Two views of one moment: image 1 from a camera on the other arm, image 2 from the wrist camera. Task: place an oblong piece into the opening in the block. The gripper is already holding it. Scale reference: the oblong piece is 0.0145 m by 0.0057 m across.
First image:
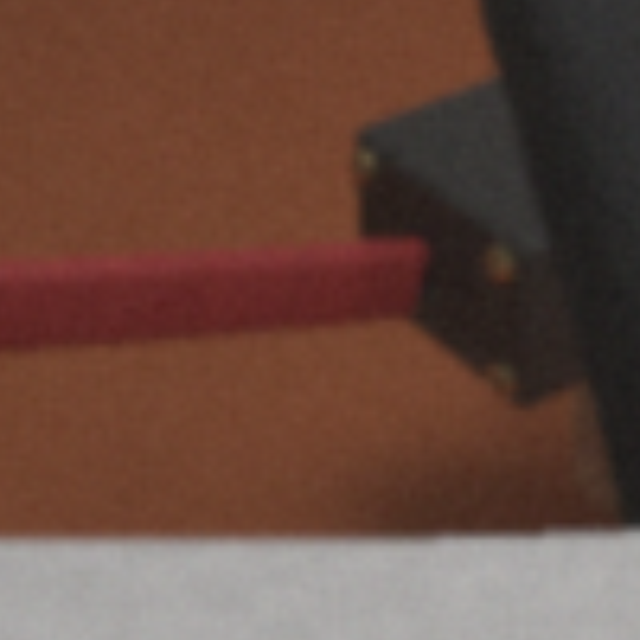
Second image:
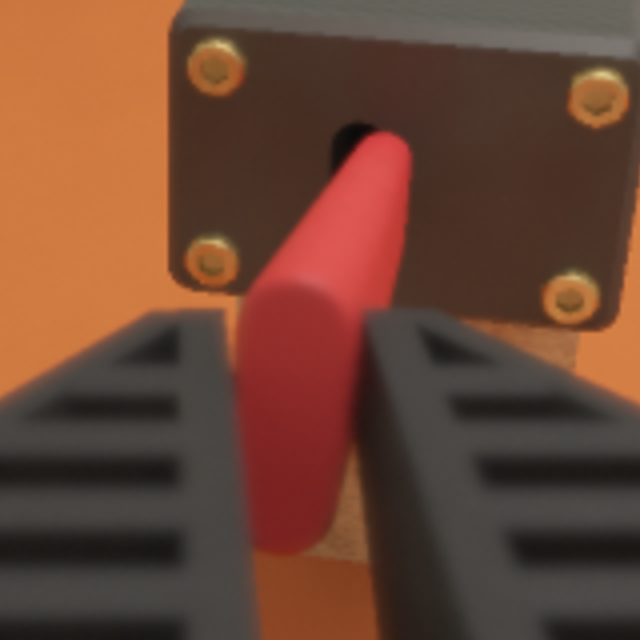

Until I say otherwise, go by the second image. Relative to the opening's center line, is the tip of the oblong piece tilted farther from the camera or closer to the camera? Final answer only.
Farther
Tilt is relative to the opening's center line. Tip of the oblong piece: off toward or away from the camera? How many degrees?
Away, 20°
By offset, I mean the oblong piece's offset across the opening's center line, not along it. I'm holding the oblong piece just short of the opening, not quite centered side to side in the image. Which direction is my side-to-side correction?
Leftward.
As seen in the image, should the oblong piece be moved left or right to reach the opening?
Left
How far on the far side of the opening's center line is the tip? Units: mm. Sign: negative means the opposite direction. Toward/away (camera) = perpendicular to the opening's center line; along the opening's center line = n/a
-1
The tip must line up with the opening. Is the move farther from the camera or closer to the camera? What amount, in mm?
1 mm farther
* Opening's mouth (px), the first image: (420, 264)
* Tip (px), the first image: (411, 278)
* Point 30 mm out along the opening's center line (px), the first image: (268, 328)
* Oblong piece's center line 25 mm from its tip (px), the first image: (289, 288)
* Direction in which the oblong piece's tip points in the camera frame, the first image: [0.84, 0.03, 0.55]
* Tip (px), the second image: (378, 203)
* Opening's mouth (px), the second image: (357, 186)
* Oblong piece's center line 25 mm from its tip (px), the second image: (364, 235)
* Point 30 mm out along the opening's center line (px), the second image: (321, 330)
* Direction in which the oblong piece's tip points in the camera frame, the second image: [0.18, -0.17, 0.97]
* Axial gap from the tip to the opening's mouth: 4 mm
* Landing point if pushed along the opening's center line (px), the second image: (382, 187)
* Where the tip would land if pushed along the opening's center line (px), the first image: (429, 270)
